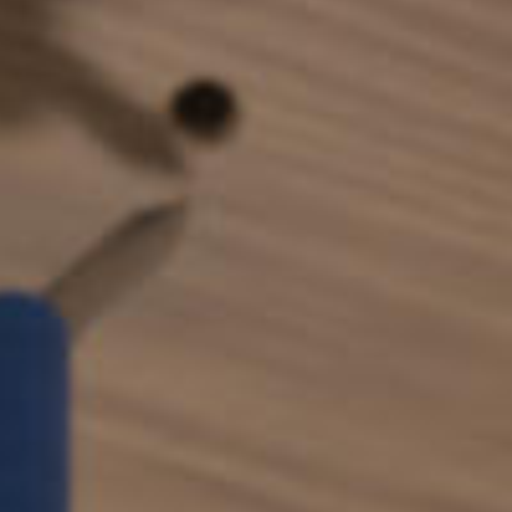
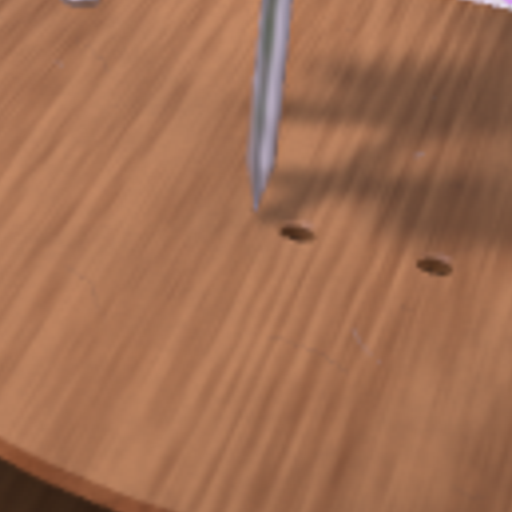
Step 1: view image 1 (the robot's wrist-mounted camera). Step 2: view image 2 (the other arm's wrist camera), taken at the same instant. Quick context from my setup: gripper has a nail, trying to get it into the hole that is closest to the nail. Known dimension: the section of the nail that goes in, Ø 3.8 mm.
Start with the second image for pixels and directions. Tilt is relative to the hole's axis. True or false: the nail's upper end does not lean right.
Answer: true
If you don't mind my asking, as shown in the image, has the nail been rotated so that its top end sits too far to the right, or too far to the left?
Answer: Its top end sits 3° too far to the left.
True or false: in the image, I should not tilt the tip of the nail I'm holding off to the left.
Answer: False
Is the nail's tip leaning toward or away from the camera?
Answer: It's leaning toward the camera.
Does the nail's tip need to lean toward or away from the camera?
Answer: It needs to lean away from the camera.
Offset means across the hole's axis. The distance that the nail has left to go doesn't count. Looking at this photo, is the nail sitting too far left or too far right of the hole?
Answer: It's sitting too far left.
